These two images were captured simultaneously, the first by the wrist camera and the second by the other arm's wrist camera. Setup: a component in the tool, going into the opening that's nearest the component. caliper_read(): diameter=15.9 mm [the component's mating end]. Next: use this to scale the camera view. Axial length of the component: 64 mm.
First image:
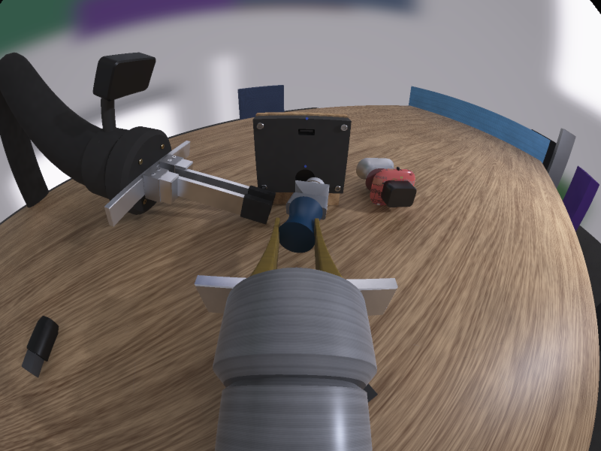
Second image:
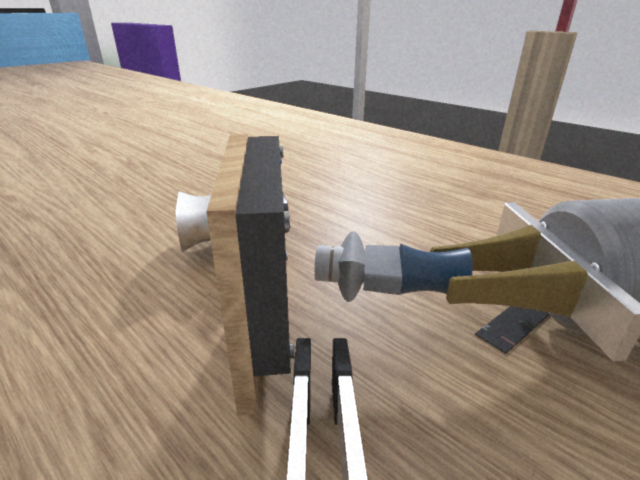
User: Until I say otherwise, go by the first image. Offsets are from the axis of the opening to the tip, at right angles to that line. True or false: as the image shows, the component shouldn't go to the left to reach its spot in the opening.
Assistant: False

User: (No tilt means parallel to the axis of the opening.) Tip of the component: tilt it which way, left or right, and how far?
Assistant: 13° to the left

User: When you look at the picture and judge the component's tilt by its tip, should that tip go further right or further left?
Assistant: The tip should go further left.

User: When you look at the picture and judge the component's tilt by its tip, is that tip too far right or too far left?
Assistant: The tip is too far right.
